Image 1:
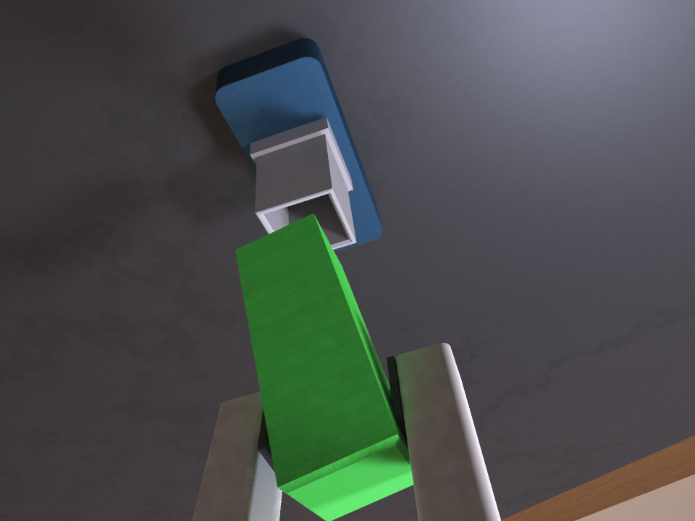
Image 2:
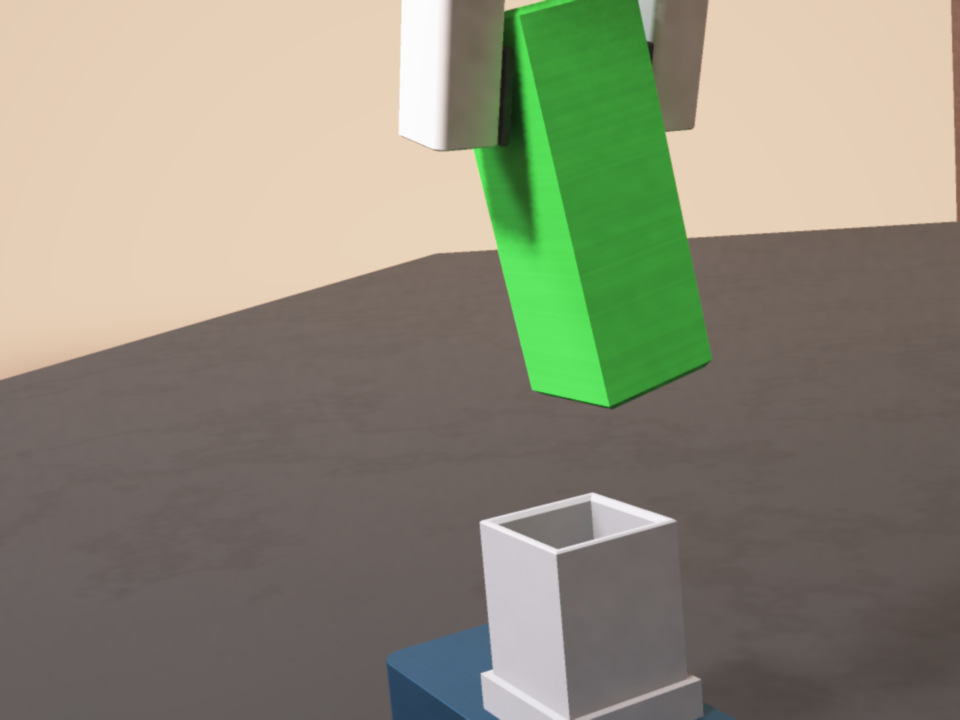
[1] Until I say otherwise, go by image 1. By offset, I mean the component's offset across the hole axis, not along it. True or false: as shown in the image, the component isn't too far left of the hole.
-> False
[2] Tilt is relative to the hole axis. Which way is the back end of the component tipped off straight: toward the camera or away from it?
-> The back end is tipped toward the camera.
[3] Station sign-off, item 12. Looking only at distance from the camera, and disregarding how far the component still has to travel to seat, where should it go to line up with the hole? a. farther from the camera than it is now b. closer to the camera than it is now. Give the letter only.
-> a
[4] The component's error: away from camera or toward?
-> Toward the camera.
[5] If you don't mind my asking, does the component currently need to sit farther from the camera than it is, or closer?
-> farther
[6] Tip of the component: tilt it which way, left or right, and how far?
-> 10° to the right
